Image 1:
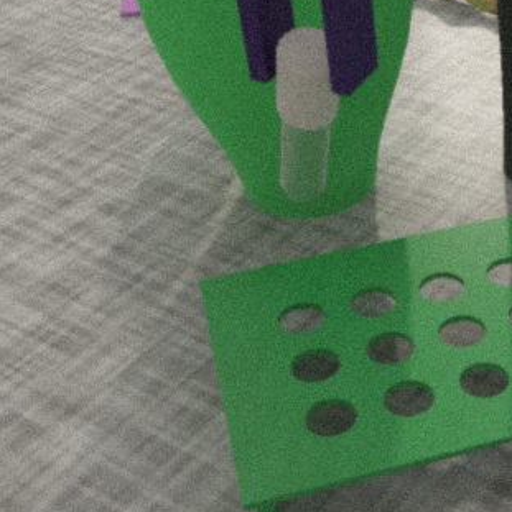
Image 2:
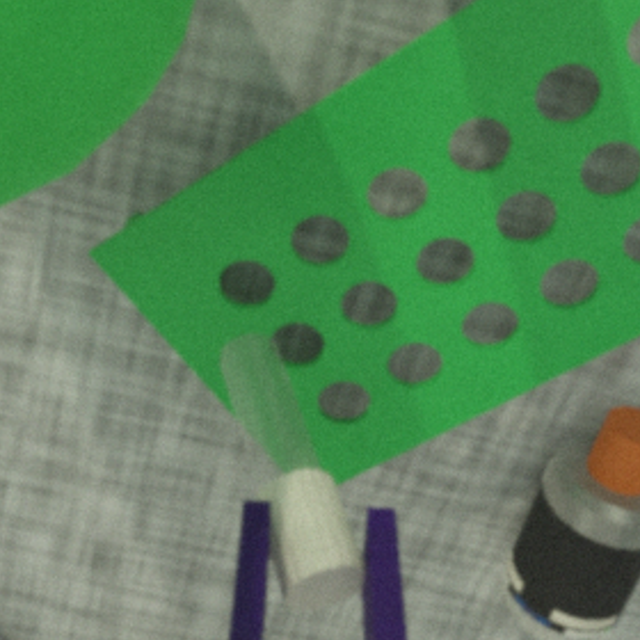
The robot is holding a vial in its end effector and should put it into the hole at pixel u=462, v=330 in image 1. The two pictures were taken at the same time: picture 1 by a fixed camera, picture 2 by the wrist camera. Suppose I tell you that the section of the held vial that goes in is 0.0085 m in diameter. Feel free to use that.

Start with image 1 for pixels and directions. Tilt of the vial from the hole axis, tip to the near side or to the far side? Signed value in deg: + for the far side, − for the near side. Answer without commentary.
23
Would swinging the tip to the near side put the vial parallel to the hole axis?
Yes
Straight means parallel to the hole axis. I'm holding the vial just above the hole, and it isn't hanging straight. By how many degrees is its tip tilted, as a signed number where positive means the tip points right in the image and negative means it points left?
-9°
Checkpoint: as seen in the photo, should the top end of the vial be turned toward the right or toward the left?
left
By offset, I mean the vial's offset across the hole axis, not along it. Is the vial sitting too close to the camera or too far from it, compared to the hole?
Too far
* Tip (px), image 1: [303, 185]
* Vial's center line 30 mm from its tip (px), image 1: [308, 85]
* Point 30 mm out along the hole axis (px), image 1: [454, 212]
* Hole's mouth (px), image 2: [445, 263]
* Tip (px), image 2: [247, 350]
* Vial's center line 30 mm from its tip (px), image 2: [306, 529]
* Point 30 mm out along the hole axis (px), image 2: [466, 365]
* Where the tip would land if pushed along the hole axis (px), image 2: [259, 252]
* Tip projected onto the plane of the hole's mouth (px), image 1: [323, 300]
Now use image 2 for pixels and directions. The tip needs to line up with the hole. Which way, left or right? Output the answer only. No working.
Right
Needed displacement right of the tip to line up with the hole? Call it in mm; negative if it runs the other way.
31.7
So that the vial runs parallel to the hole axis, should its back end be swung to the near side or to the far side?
Near side
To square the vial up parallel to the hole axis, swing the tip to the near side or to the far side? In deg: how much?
Far side, 18 degrees
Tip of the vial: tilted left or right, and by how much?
Left by 17°
